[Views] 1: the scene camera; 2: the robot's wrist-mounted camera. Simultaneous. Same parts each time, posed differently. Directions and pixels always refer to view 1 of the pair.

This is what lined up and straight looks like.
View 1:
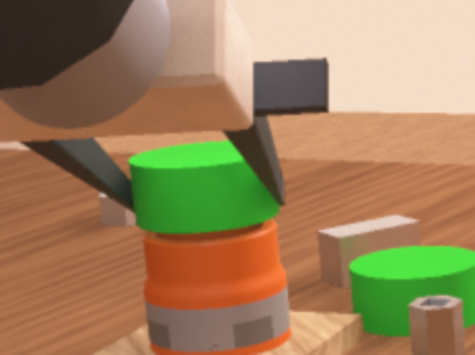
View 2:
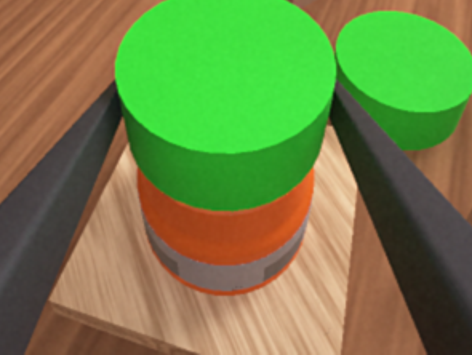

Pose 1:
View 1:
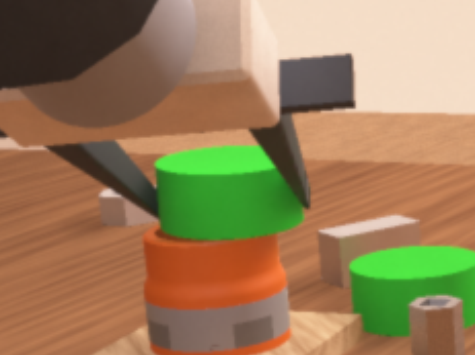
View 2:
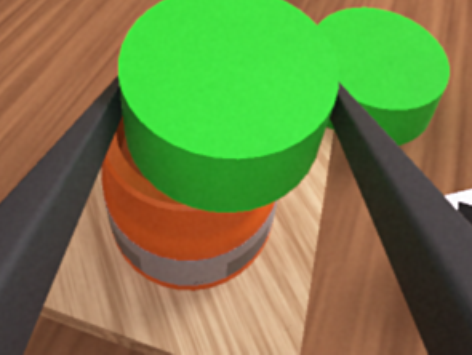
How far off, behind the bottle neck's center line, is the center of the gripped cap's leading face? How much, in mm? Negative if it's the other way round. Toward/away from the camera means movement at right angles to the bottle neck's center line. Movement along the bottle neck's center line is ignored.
-1.8

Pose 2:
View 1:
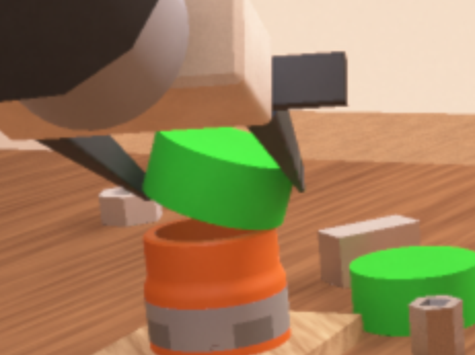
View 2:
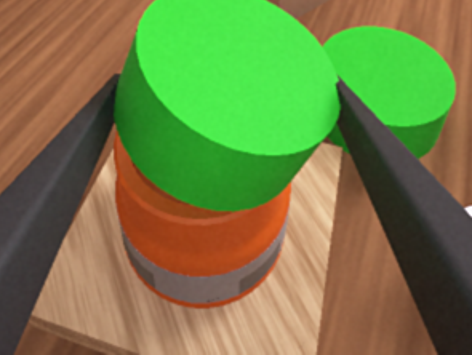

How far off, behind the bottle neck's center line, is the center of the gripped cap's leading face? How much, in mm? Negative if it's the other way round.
-0.4

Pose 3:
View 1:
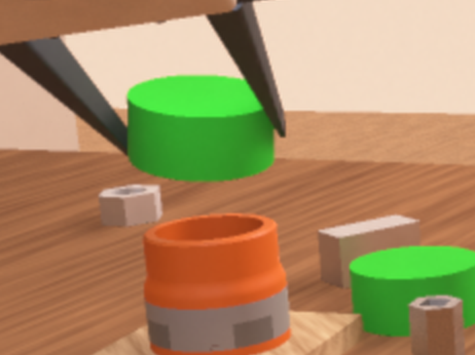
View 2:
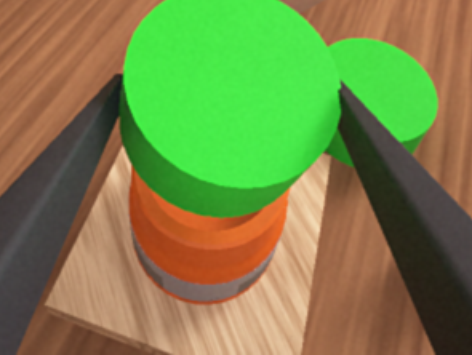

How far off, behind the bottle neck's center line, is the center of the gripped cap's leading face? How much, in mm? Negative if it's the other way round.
0.4
